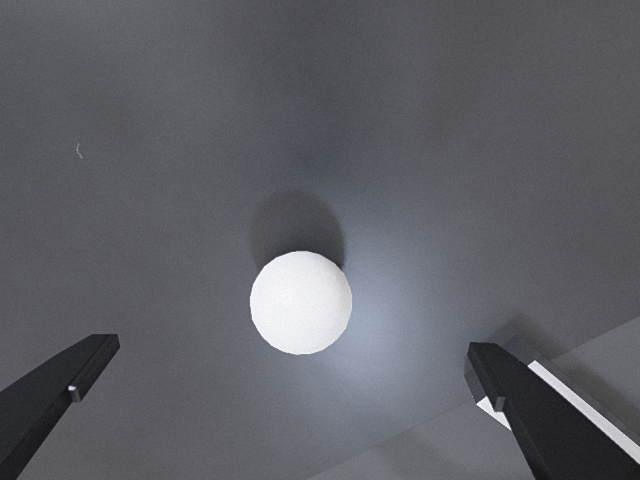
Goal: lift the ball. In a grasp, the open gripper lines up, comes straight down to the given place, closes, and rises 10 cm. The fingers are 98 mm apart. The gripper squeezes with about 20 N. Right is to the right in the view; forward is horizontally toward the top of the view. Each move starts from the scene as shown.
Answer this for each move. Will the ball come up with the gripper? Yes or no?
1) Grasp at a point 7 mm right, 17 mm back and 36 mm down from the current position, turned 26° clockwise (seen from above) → Yes
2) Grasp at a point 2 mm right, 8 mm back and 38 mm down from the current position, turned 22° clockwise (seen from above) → Yes
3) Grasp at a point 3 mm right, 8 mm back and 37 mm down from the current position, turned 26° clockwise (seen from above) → Yes
